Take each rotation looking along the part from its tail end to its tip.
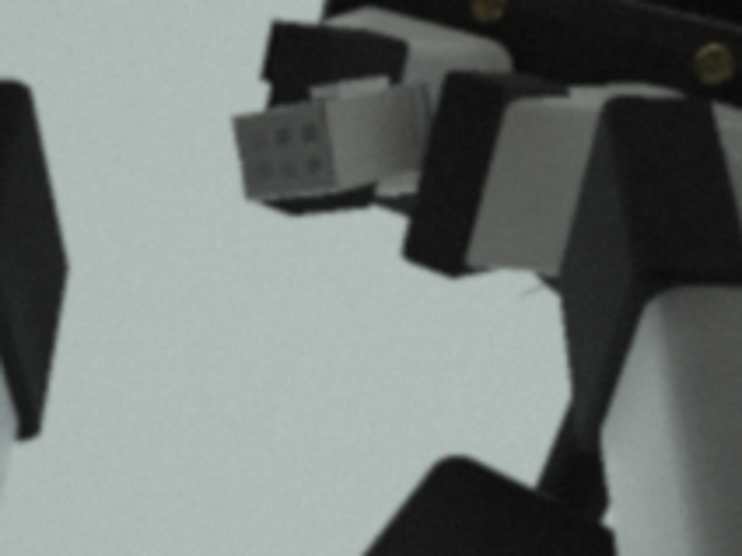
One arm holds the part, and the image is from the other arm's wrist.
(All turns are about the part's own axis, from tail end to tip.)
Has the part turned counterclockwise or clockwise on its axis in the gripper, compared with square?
clockwise
